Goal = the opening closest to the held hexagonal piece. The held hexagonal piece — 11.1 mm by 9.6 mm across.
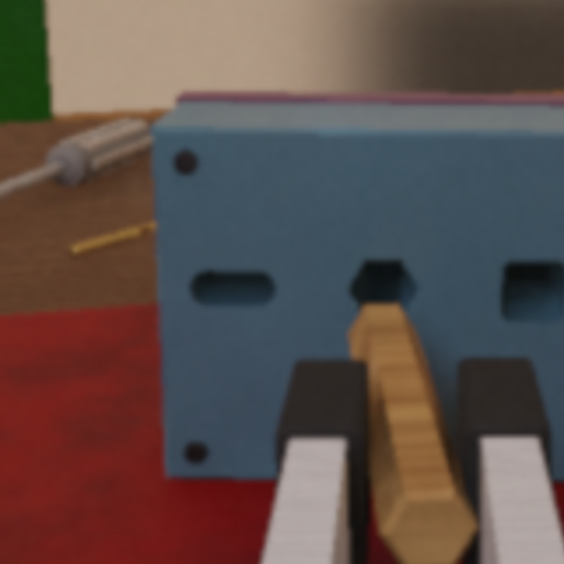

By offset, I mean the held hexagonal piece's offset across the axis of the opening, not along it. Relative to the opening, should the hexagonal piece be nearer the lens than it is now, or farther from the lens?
Nearer
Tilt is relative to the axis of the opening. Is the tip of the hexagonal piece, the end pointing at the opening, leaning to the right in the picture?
No
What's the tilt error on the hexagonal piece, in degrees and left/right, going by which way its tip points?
5.4° left
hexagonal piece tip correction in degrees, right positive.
5.4
